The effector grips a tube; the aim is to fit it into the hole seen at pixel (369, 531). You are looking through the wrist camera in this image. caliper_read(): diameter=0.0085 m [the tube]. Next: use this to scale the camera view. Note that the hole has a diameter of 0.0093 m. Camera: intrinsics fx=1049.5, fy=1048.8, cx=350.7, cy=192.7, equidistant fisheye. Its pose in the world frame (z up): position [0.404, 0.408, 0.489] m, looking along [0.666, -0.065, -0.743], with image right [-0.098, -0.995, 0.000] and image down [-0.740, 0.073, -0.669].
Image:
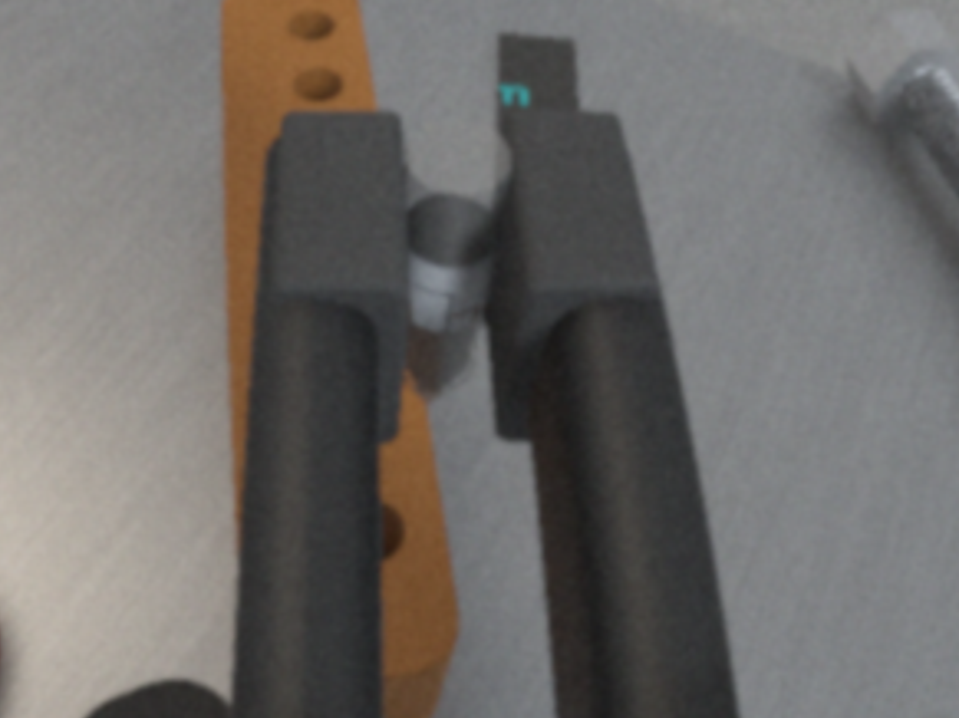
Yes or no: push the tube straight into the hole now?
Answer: No. Shift the tube 5.7 mm left and 3.4 mm toward the camera. Then guide it straight in.

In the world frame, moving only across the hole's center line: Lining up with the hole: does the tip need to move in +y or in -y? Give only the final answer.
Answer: +y

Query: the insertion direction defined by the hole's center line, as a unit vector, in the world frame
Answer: [0.00, 0.00, -1.00]

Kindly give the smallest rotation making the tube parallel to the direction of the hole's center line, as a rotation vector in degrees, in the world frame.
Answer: [0, 0, 0]

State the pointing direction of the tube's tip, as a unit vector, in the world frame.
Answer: [0.00, 0.01, -1.00]

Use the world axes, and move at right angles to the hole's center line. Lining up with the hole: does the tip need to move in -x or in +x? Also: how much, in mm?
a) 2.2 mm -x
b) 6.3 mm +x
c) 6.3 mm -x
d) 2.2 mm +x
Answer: a

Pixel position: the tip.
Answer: [429, 394]

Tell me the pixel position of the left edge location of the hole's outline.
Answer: [334, 527]

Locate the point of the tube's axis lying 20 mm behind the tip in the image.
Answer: [443, 283]

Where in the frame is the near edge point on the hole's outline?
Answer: [366, 563]

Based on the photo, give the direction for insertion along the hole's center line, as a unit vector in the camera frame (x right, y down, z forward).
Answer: [0.00, 0.67, 0.74]

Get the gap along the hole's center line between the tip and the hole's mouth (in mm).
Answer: 30.1 mm

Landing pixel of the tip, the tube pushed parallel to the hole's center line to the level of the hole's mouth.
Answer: [415, 511]
